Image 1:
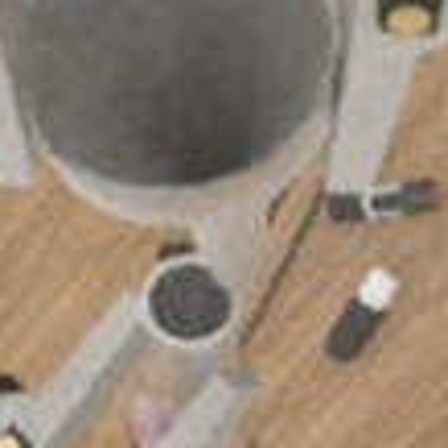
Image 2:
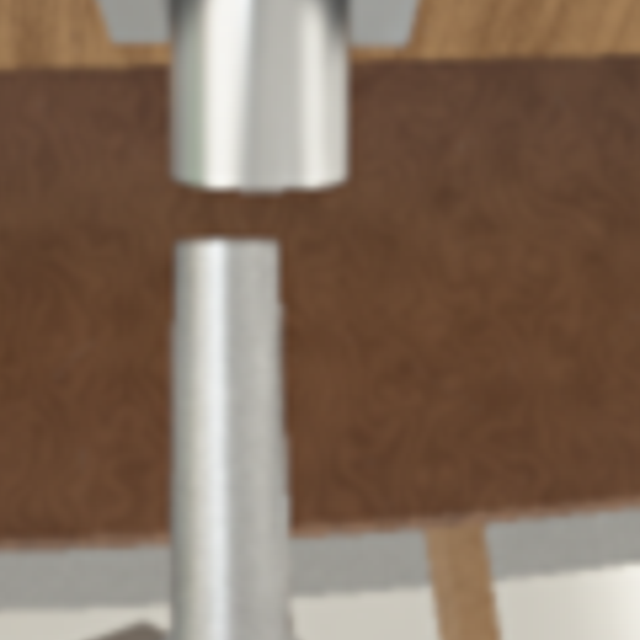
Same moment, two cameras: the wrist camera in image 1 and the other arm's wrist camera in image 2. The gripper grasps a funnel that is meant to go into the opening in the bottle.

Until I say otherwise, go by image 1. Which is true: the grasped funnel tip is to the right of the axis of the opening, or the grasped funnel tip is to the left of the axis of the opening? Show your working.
Tip at x=240, y=261, opening at x=190, y=301
Gap along the axis ≈ 9.5 mm
Pushed straight in, it lands at x=239, y=283
Its miss has a component of 48.9 px right
Scale that way ≈ 5.21 px/mm
Offset = 48.9 / 5.21 = 9.4 mm
Answer: Right
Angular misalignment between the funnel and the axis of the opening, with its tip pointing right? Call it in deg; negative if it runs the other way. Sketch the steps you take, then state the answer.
Tip at x=240, y=261
50 mm back along its center line: x=205, y=147
If it were straight, that would be at x=250, y=113
The difference has a component of 44.1 px left
At about 6.8 px/mm, that's 44.1 / 6.8 = 6.5 mm
Its back end leans asin(6.5 / 50) = 7° that way, so its tip points right
Answer: 7
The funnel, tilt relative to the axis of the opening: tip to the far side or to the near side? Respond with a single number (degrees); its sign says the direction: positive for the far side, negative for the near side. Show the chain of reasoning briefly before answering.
If it were straight, the funnel would be seen about 26° from end-on
It's seen about 20° from end-on
Its back end leans 26 - 20 = 6° to the near side, so its tip points to the far side
Answer: 6
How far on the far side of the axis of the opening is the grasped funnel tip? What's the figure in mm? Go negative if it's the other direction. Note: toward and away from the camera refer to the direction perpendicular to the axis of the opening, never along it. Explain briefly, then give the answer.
Image 1: tip at x=240, y=261, opening at x=190, y=301
Image 2: tip at x=226, y=242, opening at x=258, y=174
Let g be the gap along the axis, d the offset away from image 1's camera, and s the offset to the right in image 1
s ≈ 9.4 mm
In image 1 it looks 7.0 mm out along the axis: 0.4 g + 0.91 d - 0.05 s = 7.0
In image 2 it looks 7.9 mm out along the axis: 0.99 g - 0.11 d - 0.11 s = 7.9
Solving: g = 9.5 mm, d = 4.0 mm
Answer: 4.0
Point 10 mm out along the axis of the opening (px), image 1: x=189, y=279
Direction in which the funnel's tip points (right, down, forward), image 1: [0.12, 0.37, 0.92]
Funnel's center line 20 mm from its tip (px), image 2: x=227, y=412
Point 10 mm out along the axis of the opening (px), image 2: x=258, y=263
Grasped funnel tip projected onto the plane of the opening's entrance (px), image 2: x=226, y=161
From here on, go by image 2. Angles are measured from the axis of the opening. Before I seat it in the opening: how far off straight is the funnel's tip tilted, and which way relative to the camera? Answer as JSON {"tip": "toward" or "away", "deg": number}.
{"tip": "away", "deg": 10}
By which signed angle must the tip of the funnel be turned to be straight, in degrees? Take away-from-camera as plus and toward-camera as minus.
-10°
